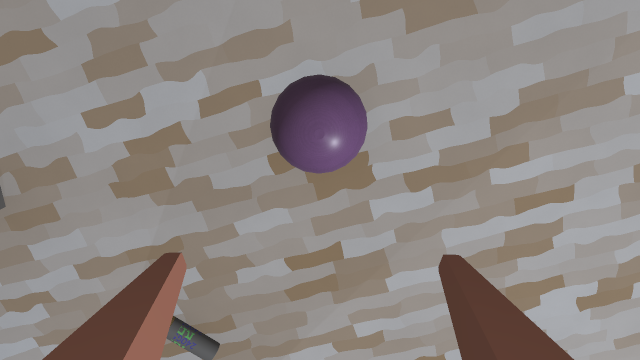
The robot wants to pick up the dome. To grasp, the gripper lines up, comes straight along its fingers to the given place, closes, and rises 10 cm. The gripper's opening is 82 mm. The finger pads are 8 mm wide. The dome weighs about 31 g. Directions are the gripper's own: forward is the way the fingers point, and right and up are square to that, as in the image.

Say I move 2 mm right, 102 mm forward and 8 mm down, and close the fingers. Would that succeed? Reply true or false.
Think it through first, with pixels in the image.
Open fingertips: (247, 125) and (388, 127)
Their height above the table: 9 mm
Way in: clear.
The fingers overlap it by 21 mm from their tips.
Width at the pads: 55 mm
Once gripped, the pads press on it about 20° from head-on.
Weight: about 31 g
Center of mass: (319, 128)
The pads can hold that.
Answer: true

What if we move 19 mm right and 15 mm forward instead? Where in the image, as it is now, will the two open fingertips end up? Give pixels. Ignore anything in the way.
(251, 226) and (481, 228)

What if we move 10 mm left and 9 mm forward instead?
(162, 238) and (404, 240)
